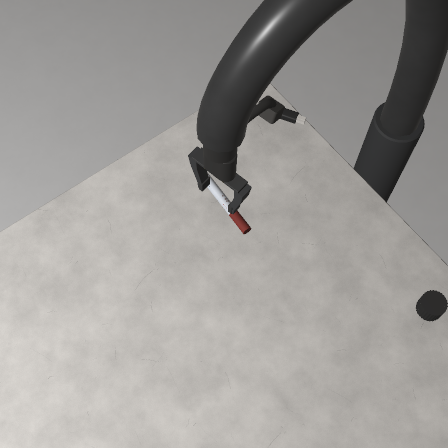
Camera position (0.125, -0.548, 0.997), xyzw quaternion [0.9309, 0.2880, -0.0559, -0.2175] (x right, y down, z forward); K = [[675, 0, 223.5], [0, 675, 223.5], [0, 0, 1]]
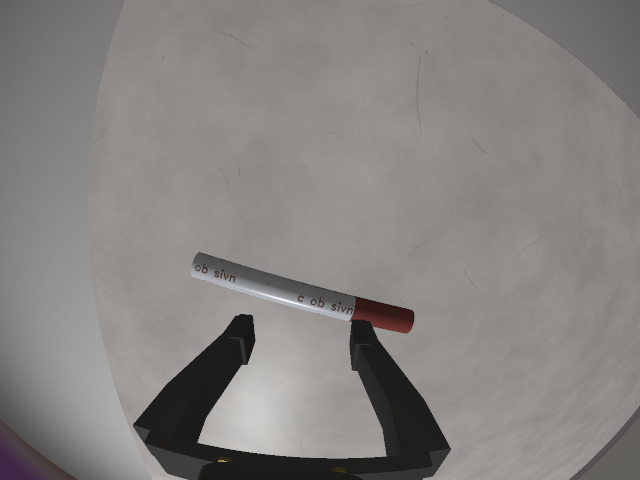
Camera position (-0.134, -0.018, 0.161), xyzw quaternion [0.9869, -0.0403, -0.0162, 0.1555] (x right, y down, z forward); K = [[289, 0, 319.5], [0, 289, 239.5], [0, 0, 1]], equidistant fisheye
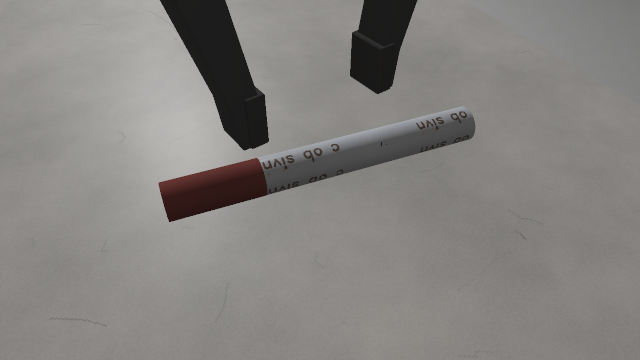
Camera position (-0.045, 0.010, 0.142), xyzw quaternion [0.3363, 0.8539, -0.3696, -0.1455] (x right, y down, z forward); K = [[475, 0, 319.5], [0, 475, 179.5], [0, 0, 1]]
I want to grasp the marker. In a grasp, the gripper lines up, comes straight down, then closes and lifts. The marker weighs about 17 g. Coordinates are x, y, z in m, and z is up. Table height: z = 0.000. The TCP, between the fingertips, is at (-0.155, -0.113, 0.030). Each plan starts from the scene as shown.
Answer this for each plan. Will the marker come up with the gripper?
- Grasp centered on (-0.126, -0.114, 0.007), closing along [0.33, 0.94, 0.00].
Yes
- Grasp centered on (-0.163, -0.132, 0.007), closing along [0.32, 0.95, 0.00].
No
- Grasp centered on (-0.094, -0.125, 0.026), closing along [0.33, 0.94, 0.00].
No
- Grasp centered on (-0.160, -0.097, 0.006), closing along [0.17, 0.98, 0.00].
Yes
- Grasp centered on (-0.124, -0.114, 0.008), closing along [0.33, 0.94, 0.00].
Yes
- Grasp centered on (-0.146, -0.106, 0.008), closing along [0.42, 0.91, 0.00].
Yes
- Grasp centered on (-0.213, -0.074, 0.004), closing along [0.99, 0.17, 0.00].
No
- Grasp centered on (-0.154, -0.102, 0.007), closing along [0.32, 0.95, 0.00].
Yes
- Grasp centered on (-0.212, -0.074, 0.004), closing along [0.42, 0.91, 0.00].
Yes
